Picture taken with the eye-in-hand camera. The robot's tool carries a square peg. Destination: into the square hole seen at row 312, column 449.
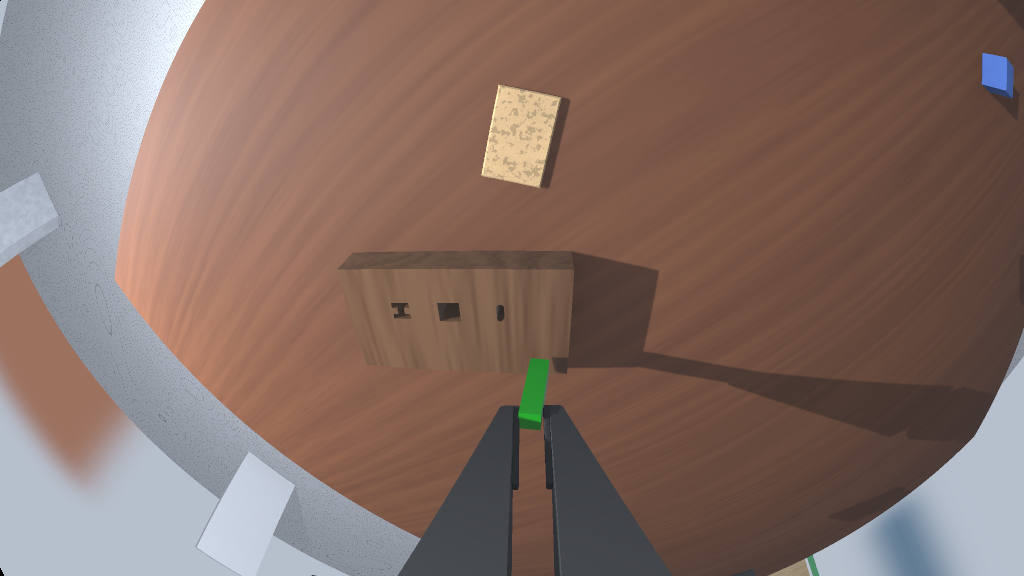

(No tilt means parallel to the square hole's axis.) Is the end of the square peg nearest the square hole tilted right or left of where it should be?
right

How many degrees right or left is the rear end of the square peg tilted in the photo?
6.3° left.

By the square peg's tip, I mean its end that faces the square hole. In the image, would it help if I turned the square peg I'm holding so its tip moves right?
No

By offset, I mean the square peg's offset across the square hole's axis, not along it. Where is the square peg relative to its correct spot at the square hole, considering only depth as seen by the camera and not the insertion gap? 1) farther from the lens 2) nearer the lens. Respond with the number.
1

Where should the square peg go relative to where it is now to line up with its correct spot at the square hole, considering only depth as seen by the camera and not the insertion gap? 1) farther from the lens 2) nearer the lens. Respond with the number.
2

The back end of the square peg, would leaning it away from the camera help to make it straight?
Yes

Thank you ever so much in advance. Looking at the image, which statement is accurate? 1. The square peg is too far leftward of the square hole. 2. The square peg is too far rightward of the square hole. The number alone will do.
2
